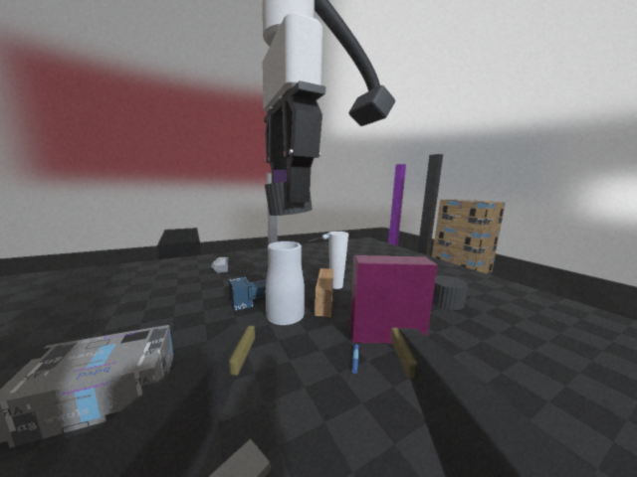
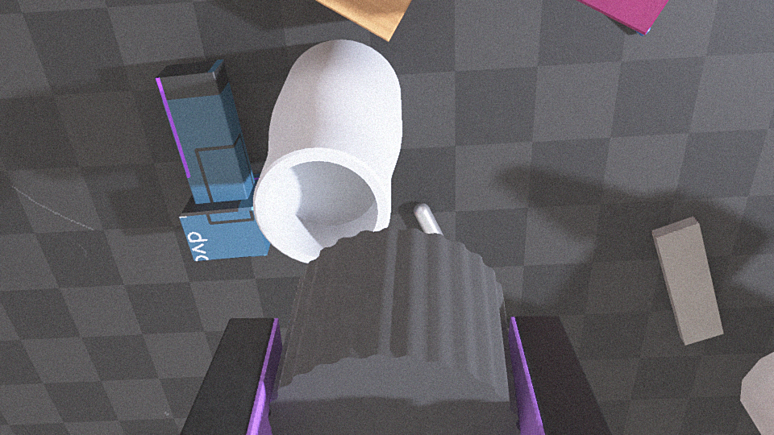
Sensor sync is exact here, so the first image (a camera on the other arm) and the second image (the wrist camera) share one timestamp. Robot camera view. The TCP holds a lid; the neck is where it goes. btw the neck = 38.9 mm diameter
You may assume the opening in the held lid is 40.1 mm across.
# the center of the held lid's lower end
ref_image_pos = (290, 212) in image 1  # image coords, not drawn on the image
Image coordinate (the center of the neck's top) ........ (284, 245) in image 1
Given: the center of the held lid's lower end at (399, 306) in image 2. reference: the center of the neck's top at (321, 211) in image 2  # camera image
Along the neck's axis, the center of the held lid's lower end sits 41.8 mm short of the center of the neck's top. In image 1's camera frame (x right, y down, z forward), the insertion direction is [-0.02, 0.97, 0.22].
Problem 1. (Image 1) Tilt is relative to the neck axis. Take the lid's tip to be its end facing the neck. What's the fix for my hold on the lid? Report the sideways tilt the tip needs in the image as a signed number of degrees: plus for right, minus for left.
-8°
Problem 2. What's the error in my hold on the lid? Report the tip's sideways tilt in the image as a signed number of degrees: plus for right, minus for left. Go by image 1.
8°
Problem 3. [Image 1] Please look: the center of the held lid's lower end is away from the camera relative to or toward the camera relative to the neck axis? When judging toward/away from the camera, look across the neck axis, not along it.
Toward
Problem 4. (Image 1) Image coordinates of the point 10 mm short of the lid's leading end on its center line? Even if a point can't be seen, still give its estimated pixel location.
(289, 202)
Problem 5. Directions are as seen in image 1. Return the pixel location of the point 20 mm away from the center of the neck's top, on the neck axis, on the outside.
(284, 228)
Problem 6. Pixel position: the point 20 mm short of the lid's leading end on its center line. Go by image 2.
(395, 381)
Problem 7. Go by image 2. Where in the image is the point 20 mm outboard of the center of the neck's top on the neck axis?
(314, 252)
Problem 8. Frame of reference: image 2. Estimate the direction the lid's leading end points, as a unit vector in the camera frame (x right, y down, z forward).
[0.06, -0.63, 0.77]
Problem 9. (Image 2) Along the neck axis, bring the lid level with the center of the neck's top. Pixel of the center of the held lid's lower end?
(397, 209)
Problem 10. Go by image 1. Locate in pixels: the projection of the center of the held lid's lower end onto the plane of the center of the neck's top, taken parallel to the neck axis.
(291, 249)
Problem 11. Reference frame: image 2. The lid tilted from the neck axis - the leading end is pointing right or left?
Right
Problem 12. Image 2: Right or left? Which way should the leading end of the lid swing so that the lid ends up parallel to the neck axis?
Left
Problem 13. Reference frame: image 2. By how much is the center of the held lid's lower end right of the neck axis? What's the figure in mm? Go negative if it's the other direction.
21.3
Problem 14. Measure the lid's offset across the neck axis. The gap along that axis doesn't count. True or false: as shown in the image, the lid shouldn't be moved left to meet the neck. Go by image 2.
False
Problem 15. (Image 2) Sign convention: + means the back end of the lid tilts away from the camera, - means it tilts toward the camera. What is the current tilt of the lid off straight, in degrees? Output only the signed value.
+7
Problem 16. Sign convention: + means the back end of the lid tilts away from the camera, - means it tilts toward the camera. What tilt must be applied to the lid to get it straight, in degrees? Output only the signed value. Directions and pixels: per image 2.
-7
